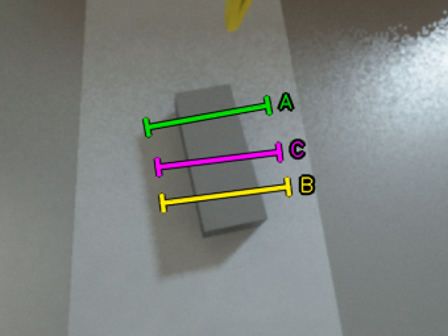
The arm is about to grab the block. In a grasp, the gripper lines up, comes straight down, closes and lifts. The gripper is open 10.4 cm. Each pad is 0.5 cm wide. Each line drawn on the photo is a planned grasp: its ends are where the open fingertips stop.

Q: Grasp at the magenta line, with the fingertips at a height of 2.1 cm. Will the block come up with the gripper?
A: Yes.
